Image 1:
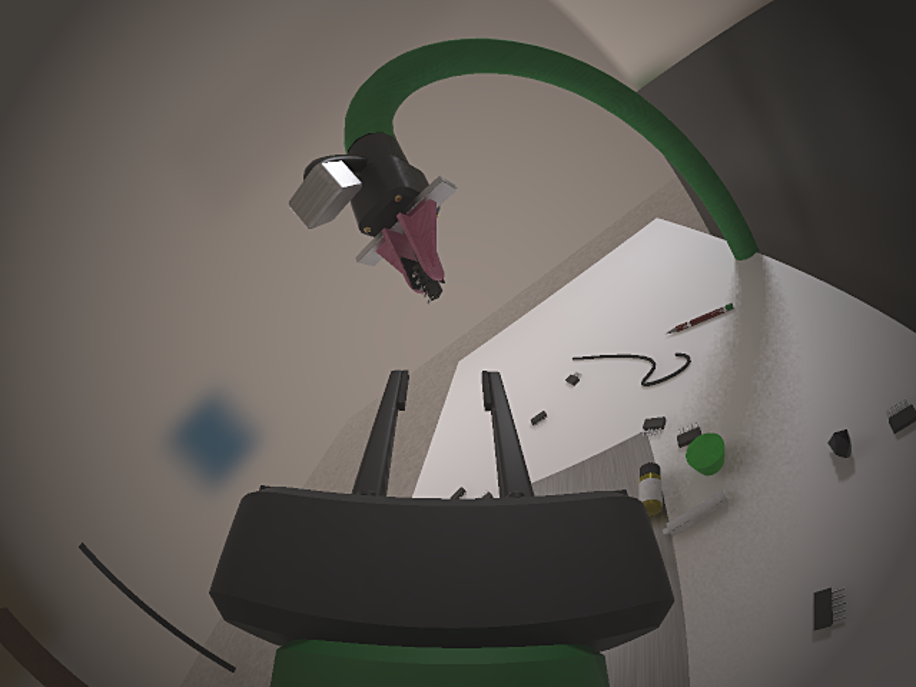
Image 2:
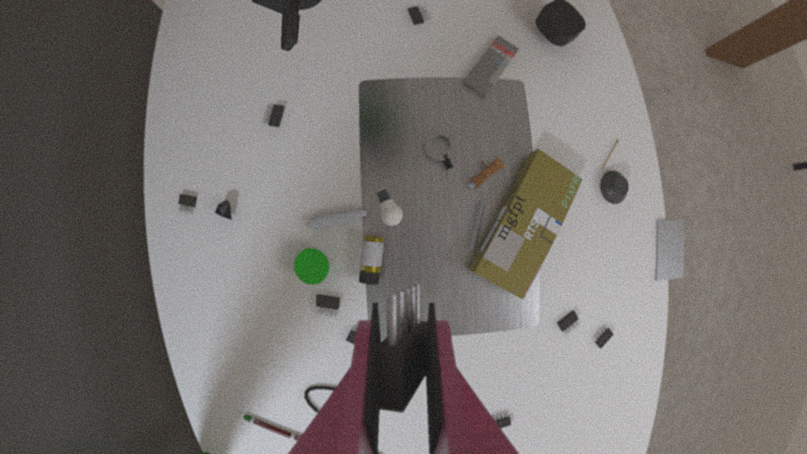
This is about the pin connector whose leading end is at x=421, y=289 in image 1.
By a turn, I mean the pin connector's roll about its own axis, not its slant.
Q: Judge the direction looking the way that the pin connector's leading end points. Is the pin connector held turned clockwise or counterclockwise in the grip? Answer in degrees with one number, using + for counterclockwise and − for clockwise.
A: 15
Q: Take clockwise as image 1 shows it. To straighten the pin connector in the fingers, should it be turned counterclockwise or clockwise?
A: Counterclockwise
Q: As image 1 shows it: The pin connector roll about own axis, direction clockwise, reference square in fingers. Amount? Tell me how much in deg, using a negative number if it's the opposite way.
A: 15
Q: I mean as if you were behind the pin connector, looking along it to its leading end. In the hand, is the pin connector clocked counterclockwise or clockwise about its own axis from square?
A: Counterclockwise
